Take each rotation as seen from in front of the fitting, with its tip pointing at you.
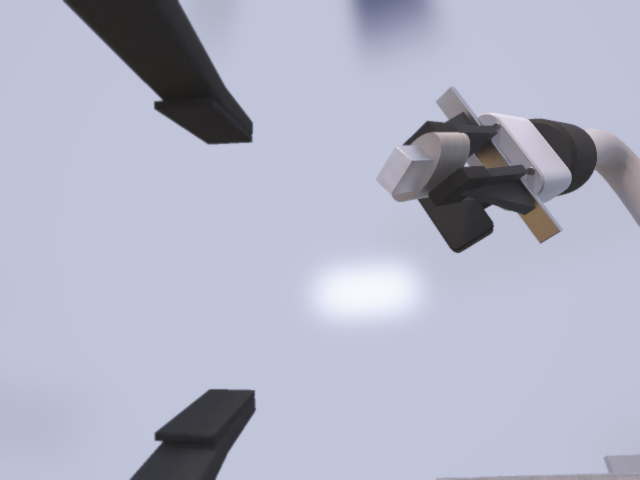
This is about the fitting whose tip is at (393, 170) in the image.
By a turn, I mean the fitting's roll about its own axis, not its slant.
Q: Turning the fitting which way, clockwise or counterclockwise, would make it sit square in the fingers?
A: clockwise
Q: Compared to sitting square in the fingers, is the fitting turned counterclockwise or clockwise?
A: counterclockwise
